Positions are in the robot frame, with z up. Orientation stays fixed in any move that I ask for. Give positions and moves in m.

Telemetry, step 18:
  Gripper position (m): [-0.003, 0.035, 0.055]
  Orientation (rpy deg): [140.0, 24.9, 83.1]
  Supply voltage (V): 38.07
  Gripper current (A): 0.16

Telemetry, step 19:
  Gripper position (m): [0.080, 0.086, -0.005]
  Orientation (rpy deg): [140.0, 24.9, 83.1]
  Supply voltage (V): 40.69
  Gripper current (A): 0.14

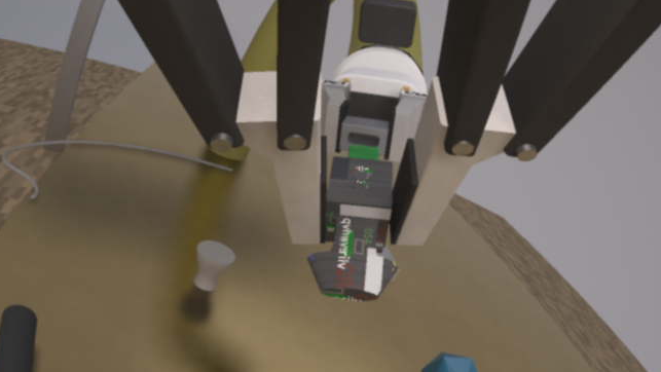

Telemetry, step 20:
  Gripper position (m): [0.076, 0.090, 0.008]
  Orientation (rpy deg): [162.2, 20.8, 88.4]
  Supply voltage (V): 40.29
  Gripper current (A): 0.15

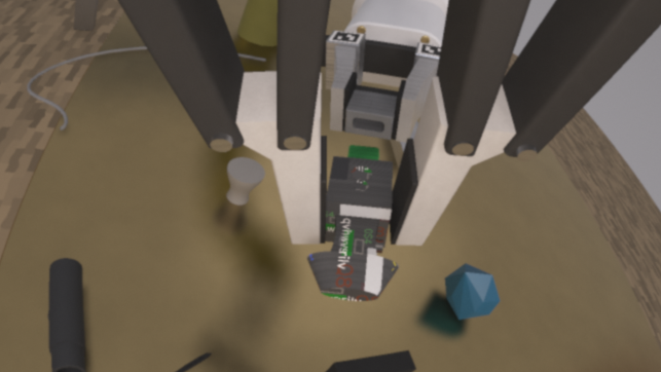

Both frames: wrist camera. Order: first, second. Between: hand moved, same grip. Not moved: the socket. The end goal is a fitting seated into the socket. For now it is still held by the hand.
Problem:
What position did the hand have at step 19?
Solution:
[0.080, 0.086, -0.005]
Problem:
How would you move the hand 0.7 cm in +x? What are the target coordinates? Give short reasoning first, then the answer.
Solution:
Now at [0.076, 0.090, 0.008]
Move by [0.007, 0.000, 0.000]
x: 0.076 + 0.007 = 0.083
y: 0.090 + 0.000 = 0.090
z: 0.008 + 0.000 = 0.008
Final answer: [0.083, 0.090, 0.008]
